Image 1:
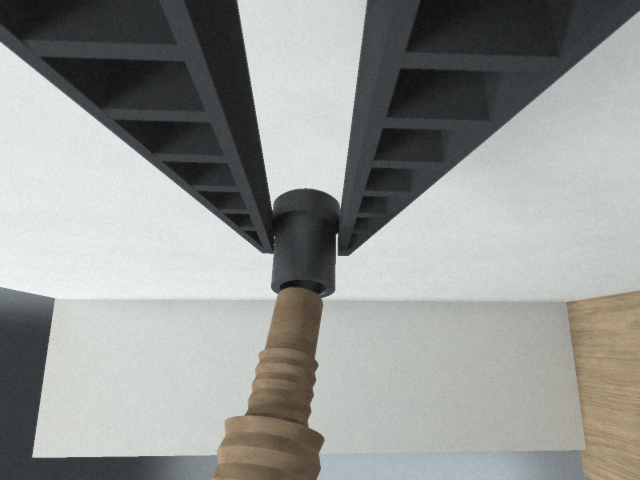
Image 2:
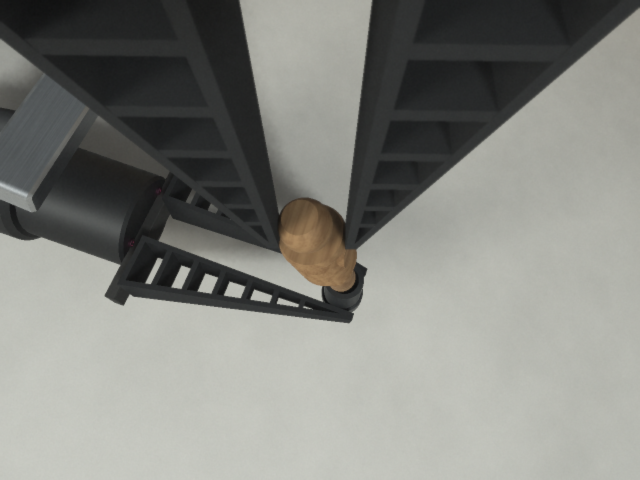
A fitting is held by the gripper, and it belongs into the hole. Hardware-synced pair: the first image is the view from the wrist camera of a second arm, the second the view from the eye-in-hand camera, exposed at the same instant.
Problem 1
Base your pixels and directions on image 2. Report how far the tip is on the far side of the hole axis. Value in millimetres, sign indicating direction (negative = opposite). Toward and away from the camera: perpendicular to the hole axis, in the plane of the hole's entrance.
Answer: -0.5
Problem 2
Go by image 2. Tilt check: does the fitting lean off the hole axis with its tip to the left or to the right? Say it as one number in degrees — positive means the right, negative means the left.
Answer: 11
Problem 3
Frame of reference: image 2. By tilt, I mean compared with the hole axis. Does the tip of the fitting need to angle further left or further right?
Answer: Further left
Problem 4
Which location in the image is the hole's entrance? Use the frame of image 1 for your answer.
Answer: (303, 288)
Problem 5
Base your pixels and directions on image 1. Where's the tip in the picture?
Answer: (300, 299)
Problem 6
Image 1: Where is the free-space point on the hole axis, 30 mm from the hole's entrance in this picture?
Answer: (299, 383)
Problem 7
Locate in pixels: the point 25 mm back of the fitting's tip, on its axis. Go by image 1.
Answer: (285, 374)
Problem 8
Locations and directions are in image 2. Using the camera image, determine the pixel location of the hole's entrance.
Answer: (344, 279)
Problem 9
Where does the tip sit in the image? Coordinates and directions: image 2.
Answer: (341, 277)
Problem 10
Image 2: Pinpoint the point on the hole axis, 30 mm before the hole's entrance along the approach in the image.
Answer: (347, 261)
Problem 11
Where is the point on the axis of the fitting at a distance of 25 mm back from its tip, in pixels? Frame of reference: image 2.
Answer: (333, 265)
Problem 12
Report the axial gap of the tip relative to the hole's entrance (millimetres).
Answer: 4.2
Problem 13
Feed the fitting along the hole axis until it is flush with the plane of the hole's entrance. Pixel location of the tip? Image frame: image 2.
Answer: (341, 280)
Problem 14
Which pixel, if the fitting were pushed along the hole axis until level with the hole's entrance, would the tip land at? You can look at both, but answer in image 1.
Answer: (300, 287)
